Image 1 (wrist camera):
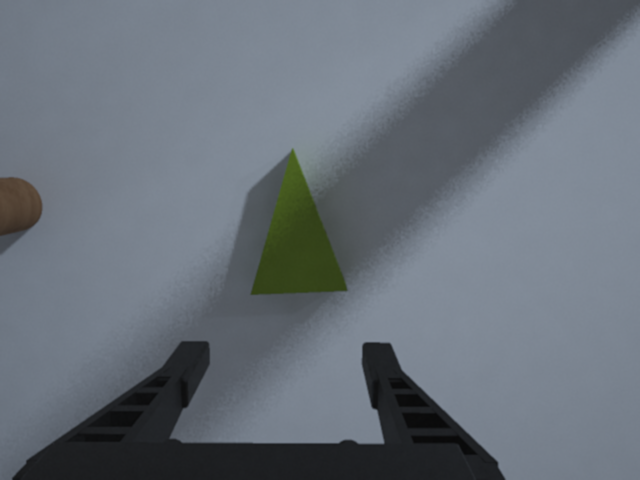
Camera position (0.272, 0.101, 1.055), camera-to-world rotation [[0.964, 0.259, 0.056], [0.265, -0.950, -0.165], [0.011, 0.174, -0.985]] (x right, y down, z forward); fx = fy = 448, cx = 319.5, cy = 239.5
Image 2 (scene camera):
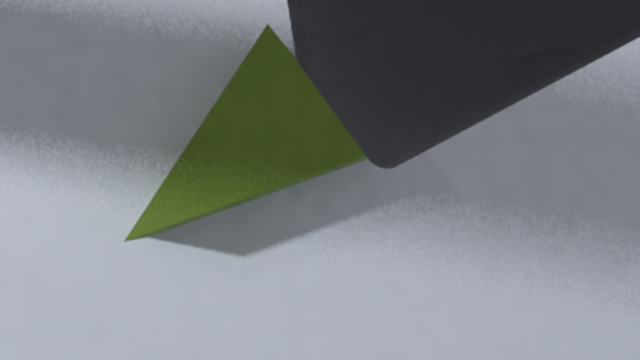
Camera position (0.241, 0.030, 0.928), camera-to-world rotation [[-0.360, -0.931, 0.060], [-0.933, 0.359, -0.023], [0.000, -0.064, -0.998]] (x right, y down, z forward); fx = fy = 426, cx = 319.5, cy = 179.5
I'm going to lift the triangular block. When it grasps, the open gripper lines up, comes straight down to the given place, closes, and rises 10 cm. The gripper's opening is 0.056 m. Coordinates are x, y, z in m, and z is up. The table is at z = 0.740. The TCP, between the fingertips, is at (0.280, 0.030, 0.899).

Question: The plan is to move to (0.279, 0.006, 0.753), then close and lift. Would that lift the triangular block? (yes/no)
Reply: no

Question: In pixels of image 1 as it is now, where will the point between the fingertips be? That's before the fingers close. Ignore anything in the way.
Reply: (289, 297)

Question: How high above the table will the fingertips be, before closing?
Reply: 0.013 m
